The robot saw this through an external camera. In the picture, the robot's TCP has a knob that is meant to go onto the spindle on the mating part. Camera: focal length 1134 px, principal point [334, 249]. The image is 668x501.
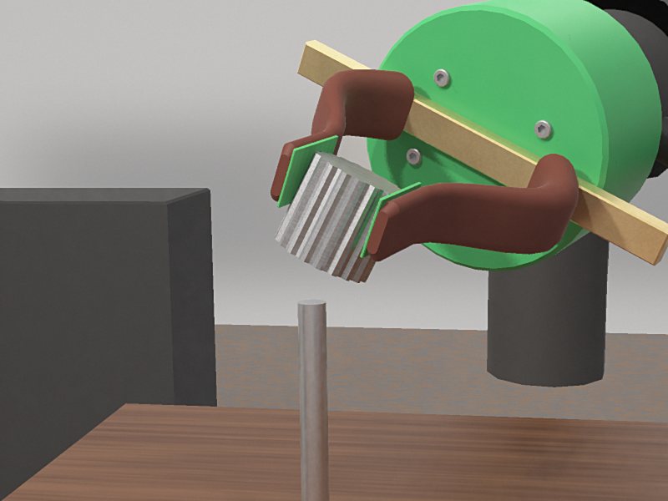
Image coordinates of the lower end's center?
[320, 258]
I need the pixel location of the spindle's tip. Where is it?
[311, 302]
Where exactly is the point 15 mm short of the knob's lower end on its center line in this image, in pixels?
[347, 203]
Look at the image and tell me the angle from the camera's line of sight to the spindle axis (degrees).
79.2
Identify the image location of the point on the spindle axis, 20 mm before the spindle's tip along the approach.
[310, 215]
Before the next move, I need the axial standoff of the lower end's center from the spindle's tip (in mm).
7.3
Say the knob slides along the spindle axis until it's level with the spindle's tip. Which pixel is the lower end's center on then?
[321, 287]
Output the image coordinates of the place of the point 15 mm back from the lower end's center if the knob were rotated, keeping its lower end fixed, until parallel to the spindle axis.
[319, 197]
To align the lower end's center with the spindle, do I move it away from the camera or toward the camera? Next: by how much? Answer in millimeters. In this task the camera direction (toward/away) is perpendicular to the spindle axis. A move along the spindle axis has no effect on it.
18.8 mm toward
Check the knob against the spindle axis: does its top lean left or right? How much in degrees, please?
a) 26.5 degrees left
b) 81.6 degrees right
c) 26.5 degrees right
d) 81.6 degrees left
c
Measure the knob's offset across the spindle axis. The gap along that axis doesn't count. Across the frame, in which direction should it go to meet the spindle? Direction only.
left
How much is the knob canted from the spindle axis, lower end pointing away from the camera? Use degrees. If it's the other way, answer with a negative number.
+5.2
